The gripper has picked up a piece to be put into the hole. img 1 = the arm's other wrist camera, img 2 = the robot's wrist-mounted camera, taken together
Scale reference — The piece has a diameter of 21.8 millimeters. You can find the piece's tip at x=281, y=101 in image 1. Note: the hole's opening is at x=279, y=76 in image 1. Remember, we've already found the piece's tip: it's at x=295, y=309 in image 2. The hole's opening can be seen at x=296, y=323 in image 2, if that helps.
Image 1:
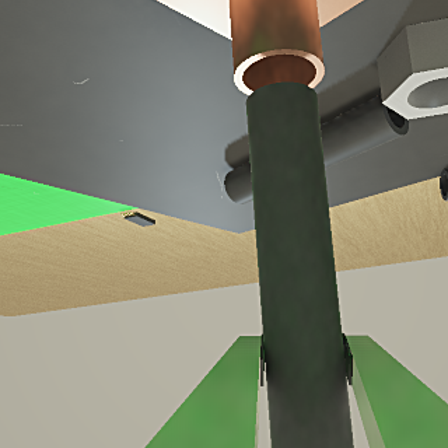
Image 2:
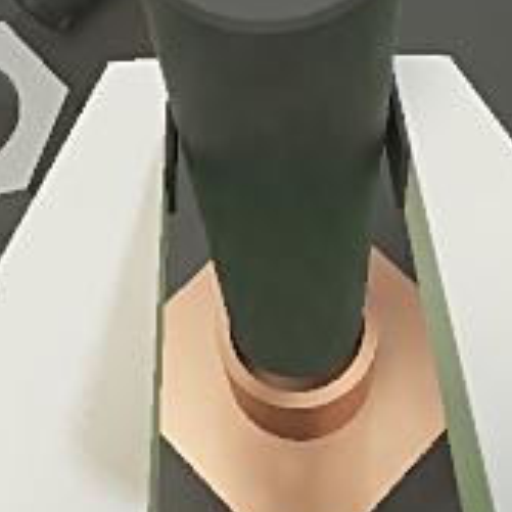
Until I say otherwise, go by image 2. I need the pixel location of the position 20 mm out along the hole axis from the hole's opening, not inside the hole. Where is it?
x=293, y=289
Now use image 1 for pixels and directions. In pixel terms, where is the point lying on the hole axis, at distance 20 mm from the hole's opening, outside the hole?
x=284, y=136
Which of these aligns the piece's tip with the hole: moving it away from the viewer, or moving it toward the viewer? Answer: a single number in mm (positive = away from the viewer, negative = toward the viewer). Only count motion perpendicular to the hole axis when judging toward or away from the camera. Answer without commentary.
0.0
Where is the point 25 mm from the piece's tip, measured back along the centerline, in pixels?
x=288, y=179
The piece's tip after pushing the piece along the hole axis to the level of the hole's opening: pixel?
x=279, y=76
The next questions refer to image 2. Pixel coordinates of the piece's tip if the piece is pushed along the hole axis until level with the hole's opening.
x=296, y=323
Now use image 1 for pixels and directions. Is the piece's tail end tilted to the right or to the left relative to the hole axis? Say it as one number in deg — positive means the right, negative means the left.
-0.1
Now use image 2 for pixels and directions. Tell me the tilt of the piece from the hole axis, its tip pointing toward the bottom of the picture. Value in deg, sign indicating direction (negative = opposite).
-0.5
